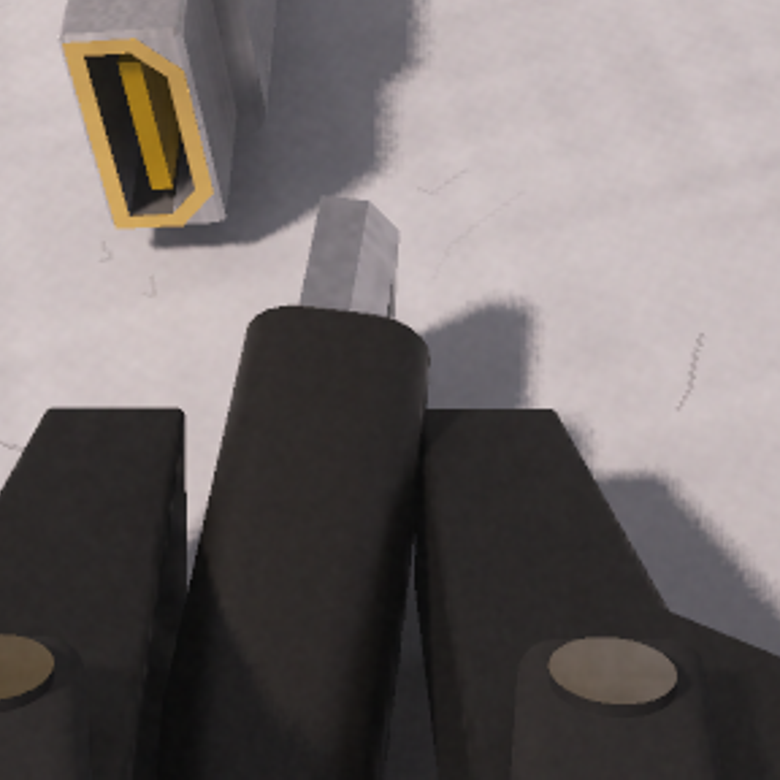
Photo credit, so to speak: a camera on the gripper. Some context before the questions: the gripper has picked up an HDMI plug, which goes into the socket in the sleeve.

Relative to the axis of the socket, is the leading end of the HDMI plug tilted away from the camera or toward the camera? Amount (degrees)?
0°
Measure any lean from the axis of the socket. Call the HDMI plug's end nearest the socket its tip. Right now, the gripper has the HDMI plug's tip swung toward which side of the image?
Right
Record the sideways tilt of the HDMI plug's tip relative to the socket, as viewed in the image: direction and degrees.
Right, 6°
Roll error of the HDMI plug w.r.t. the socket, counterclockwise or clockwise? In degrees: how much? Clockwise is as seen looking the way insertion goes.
Clockwise, 8°
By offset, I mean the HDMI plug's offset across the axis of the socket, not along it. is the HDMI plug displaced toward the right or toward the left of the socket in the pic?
toward the right
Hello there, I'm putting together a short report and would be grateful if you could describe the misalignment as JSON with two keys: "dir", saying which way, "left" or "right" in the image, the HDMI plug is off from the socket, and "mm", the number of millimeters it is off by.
{"dir": "right", "mm": 13.7}
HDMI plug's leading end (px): (358, 280)
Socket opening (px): (144, 136)
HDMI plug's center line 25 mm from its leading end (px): (291, 670)
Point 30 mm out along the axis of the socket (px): (77, 561)
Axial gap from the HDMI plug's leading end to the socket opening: 10.1 mm
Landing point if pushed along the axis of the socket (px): (362, 155)
